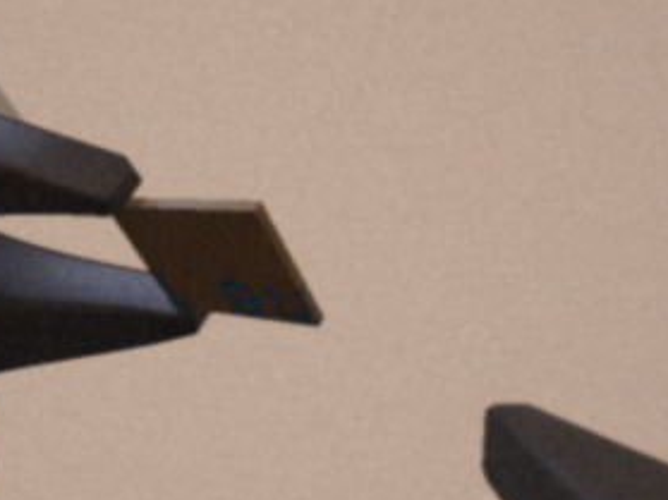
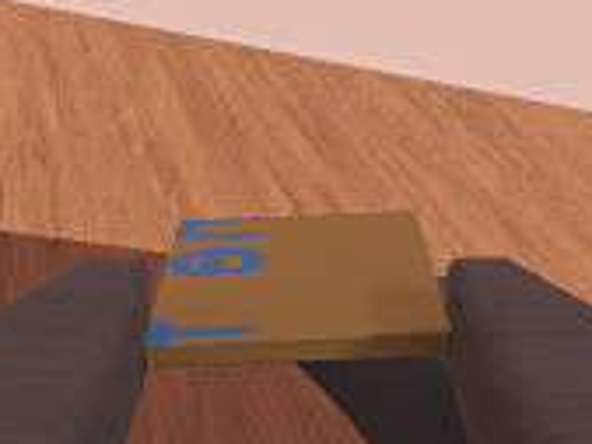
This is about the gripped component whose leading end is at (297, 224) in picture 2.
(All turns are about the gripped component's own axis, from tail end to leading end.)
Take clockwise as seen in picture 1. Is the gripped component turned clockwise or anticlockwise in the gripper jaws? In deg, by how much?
Clockwise, 3 deg
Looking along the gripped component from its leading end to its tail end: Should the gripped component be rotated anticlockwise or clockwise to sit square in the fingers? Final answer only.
Anticlockwise
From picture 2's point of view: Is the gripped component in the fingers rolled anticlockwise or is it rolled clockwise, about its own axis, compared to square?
Anticlockwise
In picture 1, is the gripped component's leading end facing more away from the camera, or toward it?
Toward
